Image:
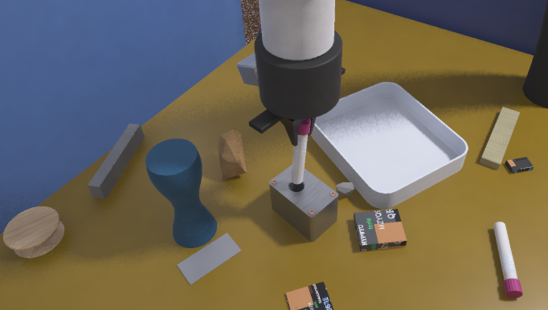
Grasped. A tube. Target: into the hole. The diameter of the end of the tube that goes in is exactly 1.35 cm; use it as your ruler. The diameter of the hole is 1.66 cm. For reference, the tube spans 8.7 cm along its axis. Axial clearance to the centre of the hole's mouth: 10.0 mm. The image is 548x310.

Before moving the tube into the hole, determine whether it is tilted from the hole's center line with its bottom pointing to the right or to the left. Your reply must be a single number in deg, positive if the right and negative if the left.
-6

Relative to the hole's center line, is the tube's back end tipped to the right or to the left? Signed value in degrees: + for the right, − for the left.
6

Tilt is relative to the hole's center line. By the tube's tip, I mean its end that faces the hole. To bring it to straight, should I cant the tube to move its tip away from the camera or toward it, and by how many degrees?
Tip away from the camera, 6°

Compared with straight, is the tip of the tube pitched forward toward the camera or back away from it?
The tip is pitched forward toward the camera.

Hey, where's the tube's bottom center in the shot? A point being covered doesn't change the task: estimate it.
[296, 180]

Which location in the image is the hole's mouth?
[296, 185]

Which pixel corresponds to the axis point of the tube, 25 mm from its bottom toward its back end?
[298, 164]

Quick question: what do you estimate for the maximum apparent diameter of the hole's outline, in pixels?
14

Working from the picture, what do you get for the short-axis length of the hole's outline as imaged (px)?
11

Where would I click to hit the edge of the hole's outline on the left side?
[289, 186]

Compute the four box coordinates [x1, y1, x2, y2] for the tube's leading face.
[291, 176, 302, 184]

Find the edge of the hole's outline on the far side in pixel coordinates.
[296, 180]

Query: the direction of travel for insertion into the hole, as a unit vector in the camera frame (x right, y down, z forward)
[-0.01, 0.73, 0.69]

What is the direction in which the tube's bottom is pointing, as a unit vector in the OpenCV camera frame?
[-0.10, 0.79, 0.60]

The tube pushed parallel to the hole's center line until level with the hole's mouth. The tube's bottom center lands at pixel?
[297, 186]

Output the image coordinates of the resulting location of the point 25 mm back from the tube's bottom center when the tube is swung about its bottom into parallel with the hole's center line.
[296, 166]
